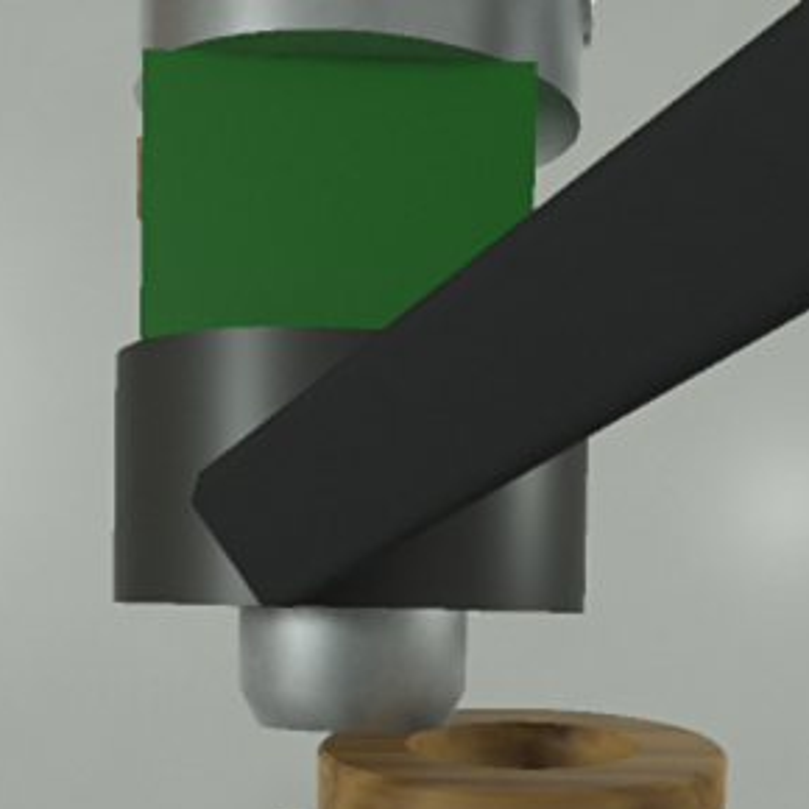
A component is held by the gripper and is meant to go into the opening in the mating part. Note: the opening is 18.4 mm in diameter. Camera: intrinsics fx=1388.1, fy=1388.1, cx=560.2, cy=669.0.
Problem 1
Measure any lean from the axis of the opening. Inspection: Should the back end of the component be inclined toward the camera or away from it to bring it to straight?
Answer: The back end should be inclined 6° toward the camera.
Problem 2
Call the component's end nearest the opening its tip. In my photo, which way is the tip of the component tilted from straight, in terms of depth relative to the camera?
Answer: Toward the camera
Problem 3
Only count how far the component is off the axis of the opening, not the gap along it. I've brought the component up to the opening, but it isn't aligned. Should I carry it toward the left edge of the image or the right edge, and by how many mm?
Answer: The right edge, 13.5 mm
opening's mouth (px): (523, 743)
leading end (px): (352, 724)
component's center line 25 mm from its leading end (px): (357, 408)
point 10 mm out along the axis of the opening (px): (526, 617)
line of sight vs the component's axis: 85 degrees
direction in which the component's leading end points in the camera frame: [-0.02, 1.00, 0.04]
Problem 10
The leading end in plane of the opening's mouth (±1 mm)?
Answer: yes
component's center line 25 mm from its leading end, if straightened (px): (353, 405)
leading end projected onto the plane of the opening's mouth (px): (352, 737)
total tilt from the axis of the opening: 6 degrees
